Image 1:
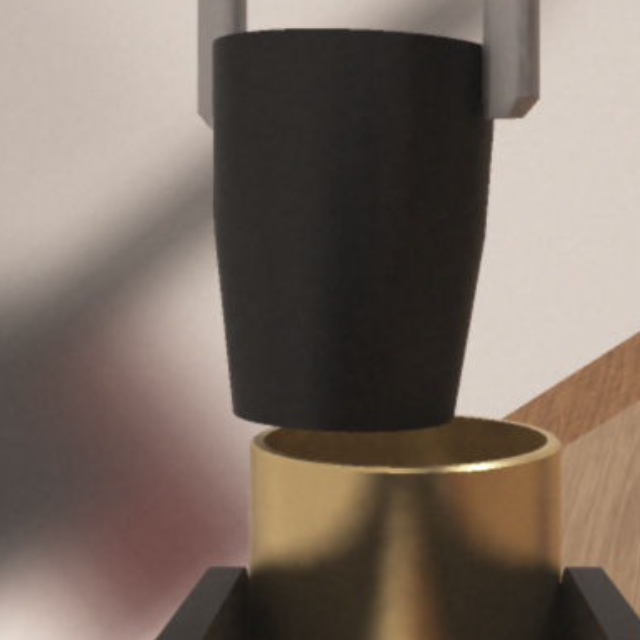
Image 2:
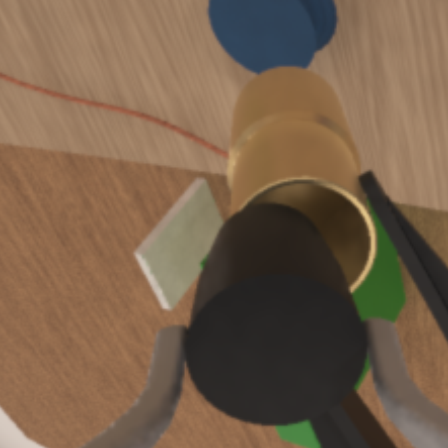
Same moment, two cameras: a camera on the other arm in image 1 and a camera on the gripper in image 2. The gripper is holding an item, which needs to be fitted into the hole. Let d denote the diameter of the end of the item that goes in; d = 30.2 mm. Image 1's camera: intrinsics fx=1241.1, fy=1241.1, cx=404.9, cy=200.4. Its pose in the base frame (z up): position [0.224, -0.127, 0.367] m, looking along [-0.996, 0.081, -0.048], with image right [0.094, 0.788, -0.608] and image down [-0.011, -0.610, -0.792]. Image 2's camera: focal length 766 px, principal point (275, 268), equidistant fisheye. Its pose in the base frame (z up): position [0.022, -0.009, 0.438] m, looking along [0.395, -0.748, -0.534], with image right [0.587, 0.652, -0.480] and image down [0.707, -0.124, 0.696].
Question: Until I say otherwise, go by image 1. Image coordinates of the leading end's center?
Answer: (343, 413)
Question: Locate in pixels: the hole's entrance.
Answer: (405, 437)
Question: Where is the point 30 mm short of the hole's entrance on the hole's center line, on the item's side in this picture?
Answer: (405, 161)
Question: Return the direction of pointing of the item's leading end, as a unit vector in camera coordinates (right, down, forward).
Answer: [-0.03, 1.00, -0.02]
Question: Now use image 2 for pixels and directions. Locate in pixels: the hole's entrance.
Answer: (302, 247)
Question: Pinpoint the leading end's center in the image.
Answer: (268, 254)
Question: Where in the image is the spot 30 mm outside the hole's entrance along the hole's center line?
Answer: (310, 318)
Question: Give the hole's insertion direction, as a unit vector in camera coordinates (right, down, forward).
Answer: [-0.02, -0.47, 0.88]
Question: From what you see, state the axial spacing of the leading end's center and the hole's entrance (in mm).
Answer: 2 mm
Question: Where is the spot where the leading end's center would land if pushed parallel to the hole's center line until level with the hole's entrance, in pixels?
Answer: (268, 249)
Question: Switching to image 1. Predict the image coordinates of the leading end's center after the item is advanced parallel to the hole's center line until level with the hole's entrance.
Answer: (343, 431)
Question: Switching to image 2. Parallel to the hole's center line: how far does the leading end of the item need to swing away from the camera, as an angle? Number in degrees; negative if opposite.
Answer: -1
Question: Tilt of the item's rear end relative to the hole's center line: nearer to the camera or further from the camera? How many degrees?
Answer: nearer, 1°
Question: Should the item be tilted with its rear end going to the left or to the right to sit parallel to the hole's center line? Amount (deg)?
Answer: left, 1°
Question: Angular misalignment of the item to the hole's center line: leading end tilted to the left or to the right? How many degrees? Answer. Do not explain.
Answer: left, 1°
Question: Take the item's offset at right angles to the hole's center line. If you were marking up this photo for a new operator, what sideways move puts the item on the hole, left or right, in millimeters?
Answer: Right, 8 mm
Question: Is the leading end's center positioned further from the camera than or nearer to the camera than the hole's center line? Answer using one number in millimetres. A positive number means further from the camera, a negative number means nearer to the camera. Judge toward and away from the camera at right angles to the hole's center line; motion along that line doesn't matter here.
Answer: 0
